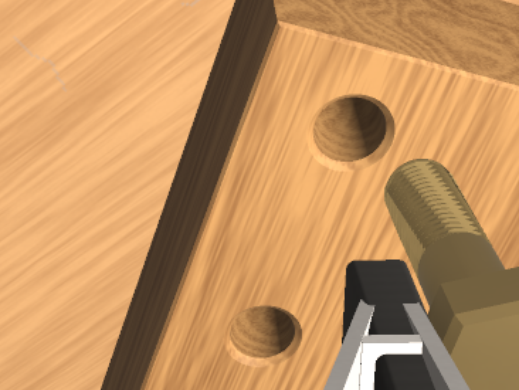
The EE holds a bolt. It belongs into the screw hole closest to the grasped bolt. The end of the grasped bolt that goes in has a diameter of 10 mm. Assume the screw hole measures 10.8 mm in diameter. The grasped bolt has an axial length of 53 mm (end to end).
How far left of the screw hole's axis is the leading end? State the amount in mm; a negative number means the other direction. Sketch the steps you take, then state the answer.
Leading end at [419, 190], screw hole at [350, 133]
Gap along the axis ≈ 13.9 mm
Pushed straight in, it lands at [402, 140]
Its miss has a component of 47.8 px right
Scale that way ≈ 6.93 px/mm
Offset = 47.8 / 6.93 = 6.9 mm
Answer: -6.9
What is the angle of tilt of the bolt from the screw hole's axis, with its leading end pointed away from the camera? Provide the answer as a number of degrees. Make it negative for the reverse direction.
11
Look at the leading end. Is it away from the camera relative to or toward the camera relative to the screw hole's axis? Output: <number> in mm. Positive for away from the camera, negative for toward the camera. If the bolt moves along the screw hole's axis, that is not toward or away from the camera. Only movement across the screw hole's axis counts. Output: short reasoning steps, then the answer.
Leading end at [419, 190], screw hole at [350, 133]
Gap along the axis ≈ 13.9 mm
Pushed straight in, it lands at [402, 140]
Its miss has a component of 21.9 px away from the camera
Scale that way ≈ 5.84 px/mm
Offset = 21.9 / 5.84 = 3.8 mm
Answer: 3.8
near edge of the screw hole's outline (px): [341, 103]
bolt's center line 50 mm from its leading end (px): [502, 360]
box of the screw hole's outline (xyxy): [314, 101, 387, 165]
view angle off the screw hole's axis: 31 degrees
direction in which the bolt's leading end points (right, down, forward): [0.00, -0.46, 0.89]
